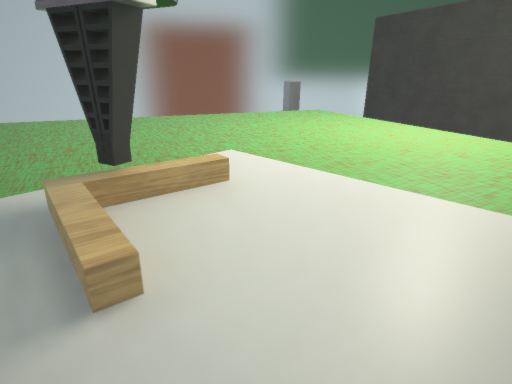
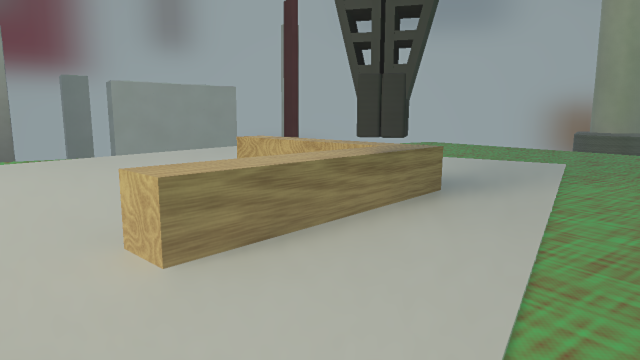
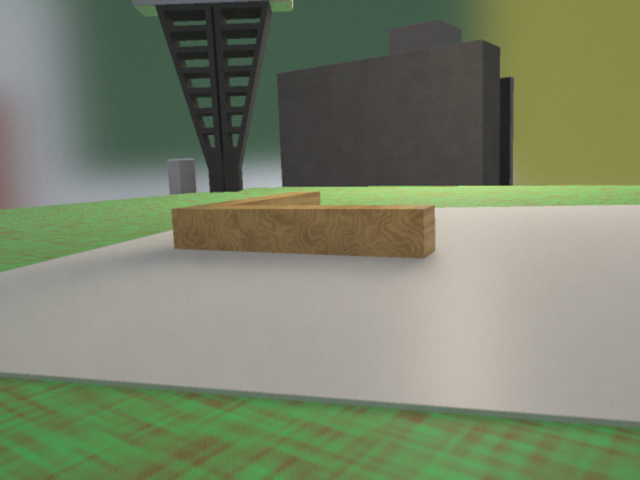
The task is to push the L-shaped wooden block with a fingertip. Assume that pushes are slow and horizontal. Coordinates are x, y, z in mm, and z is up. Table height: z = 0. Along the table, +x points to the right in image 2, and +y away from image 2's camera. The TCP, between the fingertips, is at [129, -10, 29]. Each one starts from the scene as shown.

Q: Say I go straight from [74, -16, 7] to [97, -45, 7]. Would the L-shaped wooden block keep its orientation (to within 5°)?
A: No.

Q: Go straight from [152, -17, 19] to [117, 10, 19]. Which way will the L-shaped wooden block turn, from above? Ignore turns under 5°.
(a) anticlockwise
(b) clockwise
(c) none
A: c

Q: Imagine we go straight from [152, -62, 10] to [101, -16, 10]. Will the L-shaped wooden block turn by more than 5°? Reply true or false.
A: true

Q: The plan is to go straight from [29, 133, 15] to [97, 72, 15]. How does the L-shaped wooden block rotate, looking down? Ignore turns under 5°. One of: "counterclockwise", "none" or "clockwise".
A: clockwise

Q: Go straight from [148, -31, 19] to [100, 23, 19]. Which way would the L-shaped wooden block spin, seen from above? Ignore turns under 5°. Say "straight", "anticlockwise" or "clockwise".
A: straight

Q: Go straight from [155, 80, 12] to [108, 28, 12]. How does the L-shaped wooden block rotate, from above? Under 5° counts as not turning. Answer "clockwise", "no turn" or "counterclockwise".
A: no turn
